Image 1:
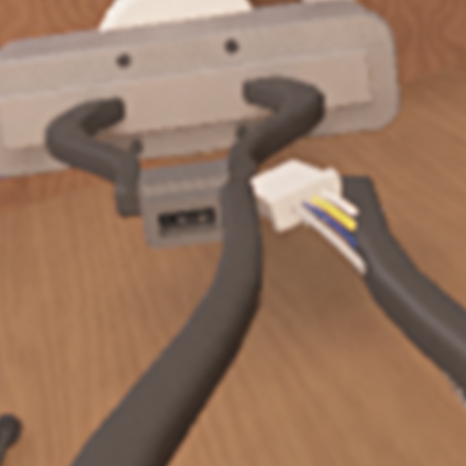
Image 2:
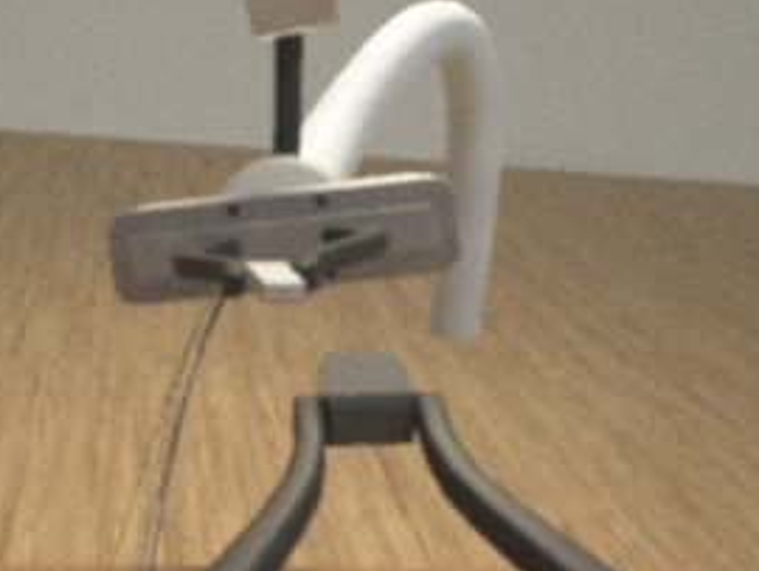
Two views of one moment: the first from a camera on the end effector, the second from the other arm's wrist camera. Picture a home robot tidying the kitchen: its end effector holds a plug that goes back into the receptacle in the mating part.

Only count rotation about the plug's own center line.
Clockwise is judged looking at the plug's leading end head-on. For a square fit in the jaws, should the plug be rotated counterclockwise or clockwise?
Counterclockwise
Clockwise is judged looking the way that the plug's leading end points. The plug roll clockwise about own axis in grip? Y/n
No
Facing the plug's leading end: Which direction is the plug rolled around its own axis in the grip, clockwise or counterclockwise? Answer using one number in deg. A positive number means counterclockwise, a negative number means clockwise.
-16
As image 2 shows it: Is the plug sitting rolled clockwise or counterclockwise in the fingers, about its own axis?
Clockwise
